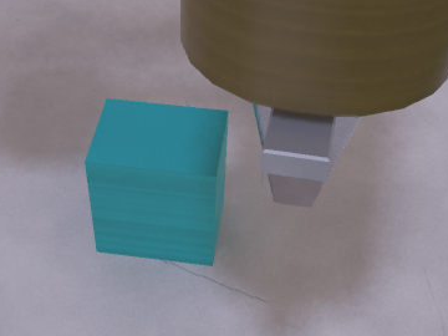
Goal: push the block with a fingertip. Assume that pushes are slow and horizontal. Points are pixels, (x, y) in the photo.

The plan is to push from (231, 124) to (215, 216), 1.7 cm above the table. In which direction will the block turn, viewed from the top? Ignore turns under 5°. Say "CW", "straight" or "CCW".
CW
